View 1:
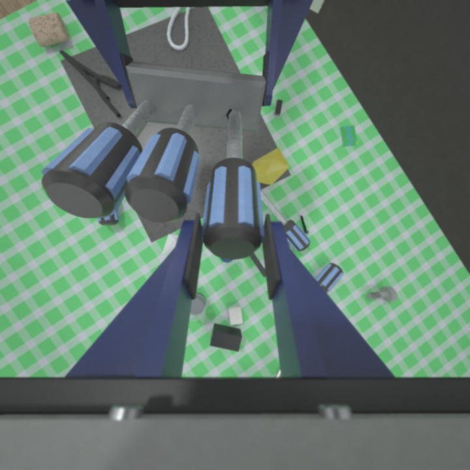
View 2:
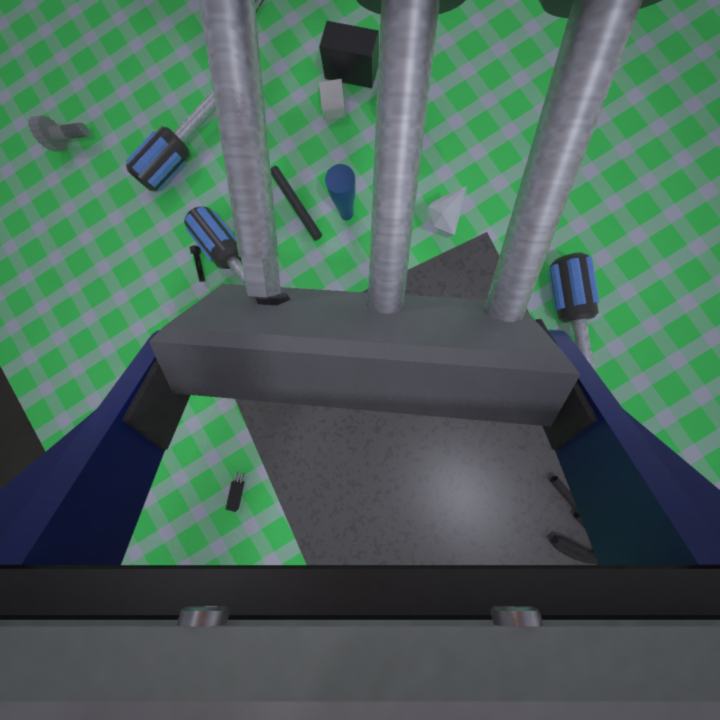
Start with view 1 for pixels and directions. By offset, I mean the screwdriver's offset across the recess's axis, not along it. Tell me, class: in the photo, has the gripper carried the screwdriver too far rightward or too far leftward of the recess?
It has carried it too far rightward.
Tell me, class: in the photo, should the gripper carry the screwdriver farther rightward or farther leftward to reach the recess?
It should carry it farther leftward.
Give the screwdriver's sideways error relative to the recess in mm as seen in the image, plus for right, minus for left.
+2.0 mm
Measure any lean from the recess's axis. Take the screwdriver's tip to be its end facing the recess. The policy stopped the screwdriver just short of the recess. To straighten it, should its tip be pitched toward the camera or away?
Its tip should be pitched away from the camera.
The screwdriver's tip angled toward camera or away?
toward
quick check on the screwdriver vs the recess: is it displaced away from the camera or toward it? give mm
toward the camera, 0.9 mm
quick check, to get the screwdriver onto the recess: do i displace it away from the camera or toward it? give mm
away from the camera, 0.9 mm
